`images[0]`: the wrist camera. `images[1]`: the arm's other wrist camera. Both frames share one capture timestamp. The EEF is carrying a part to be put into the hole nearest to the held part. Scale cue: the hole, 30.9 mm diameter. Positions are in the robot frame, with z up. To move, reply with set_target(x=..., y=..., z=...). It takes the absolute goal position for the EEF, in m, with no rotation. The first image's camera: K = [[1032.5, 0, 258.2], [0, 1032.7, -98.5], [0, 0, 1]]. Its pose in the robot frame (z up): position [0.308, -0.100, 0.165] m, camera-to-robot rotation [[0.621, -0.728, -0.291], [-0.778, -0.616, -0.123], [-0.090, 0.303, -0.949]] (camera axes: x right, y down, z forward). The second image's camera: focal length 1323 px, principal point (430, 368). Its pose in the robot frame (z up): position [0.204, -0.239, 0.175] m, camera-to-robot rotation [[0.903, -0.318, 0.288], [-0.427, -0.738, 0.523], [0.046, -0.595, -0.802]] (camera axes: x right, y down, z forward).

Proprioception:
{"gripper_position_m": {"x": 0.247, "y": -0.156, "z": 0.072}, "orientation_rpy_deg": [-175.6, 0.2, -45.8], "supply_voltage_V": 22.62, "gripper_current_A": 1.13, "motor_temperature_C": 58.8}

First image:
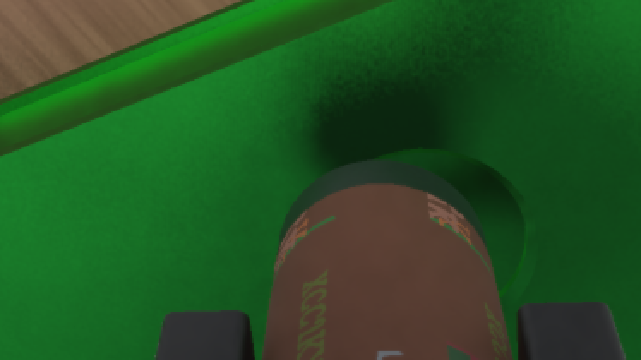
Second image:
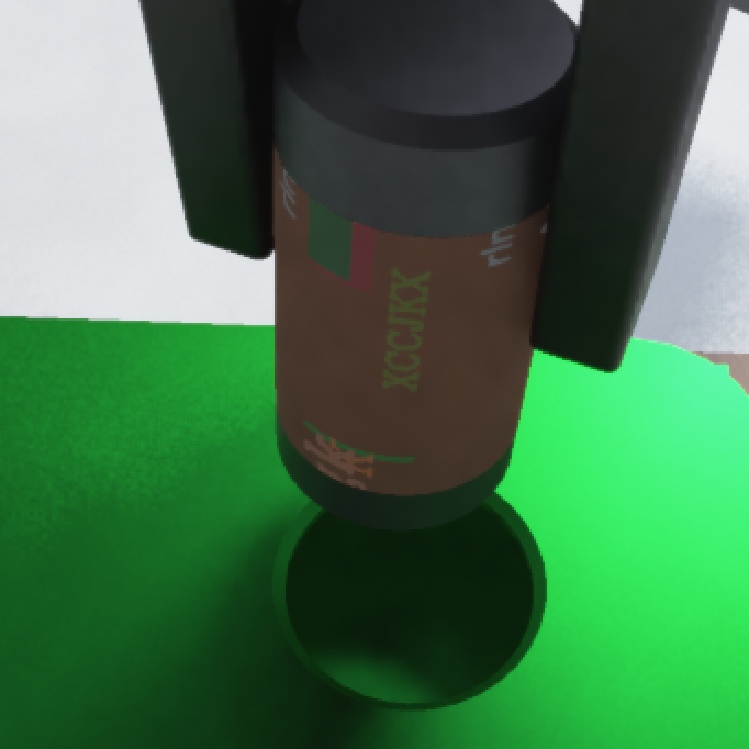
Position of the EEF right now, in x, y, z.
{"x": 0.247, "y": -0.156, "z": 0.072}

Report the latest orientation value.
[-175.6, 0.2, -45.8]

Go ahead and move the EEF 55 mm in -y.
set_target(x=0.247, y=-0.211, z=0.072)
